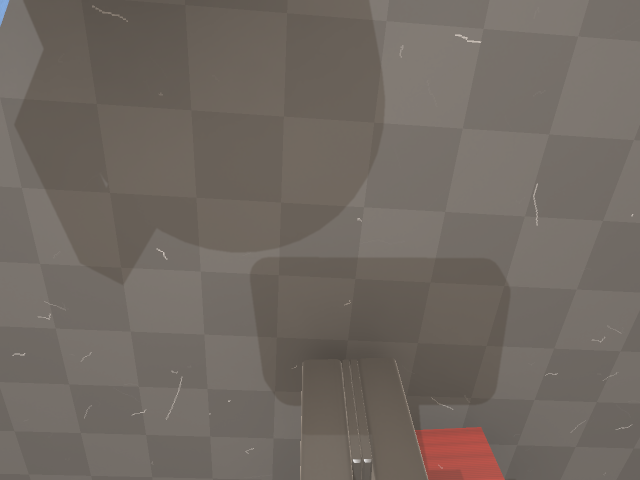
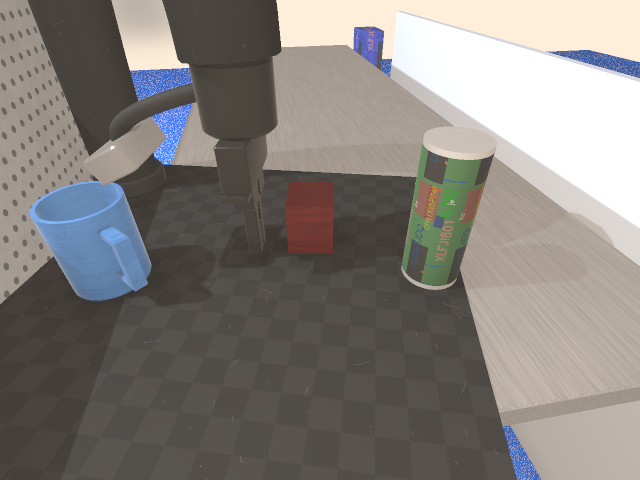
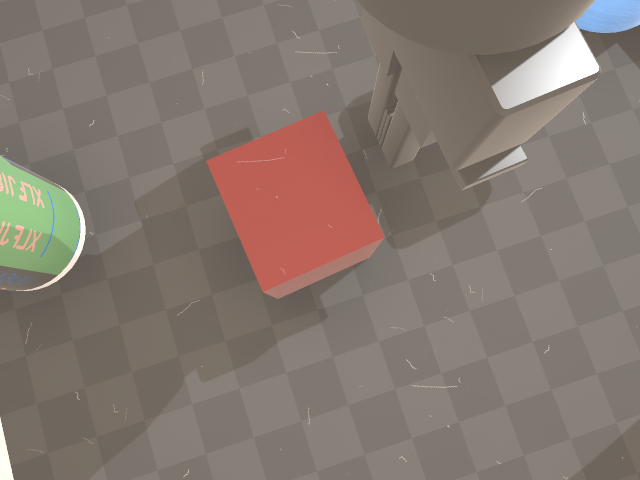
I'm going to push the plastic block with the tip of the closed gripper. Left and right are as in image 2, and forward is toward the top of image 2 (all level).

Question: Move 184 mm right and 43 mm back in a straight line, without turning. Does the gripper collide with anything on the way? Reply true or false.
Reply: true
